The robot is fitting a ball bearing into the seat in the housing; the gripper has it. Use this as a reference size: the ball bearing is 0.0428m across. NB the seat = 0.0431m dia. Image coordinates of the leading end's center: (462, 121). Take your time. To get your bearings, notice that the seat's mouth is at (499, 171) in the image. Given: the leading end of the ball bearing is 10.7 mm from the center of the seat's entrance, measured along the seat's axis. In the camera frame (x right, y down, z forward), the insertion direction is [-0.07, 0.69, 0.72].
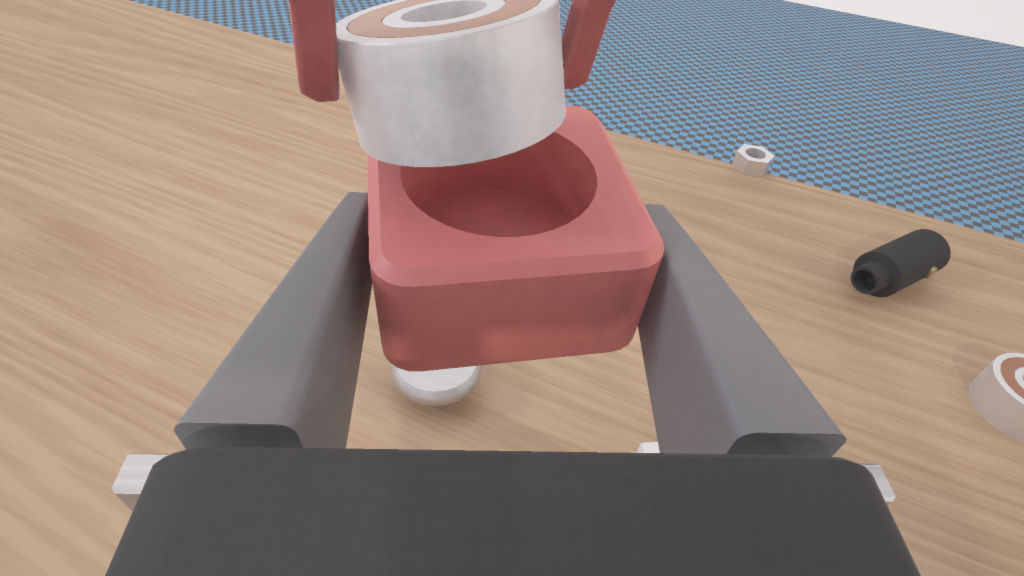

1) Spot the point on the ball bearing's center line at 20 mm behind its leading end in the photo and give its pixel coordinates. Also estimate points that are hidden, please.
(445, 18)
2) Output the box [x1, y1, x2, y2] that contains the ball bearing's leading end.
[360, 86, 565, 166]
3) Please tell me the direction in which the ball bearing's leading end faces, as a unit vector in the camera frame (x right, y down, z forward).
[0.12, 0.80, 0.58]
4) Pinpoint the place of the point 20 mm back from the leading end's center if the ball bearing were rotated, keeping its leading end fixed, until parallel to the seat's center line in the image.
(463, 24)
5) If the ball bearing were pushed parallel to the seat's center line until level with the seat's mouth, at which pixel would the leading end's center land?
(462, 164)
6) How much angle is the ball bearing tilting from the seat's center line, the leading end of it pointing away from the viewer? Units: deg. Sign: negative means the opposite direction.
-11
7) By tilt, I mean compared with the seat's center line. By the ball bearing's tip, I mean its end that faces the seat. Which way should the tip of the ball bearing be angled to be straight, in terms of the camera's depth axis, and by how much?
Away from the camera, 11°
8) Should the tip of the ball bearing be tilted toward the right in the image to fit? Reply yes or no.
no
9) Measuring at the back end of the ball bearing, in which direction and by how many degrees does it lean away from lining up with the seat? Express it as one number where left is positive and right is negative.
+11°
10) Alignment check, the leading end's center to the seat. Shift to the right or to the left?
Right
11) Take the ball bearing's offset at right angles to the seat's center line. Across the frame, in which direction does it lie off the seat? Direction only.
left
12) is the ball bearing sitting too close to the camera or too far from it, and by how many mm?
too far from the camera, 2 mm
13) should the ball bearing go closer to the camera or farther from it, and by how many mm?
closer to the camera, 2 mm
